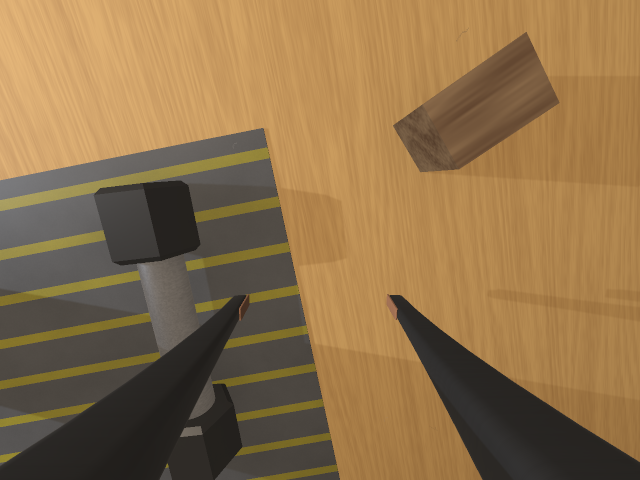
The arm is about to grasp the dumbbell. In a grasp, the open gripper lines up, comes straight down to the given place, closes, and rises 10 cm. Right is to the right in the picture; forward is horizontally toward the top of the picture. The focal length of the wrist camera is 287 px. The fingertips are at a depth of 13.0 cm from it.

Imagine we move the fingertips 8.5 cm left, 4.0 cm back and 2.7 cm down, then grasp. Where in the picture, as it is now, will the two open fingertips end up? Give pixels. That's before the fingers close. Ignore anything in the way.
[113, 346] and [223, 346]

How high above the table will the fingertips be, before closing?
3.2 cm

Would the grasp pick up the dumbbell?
No.
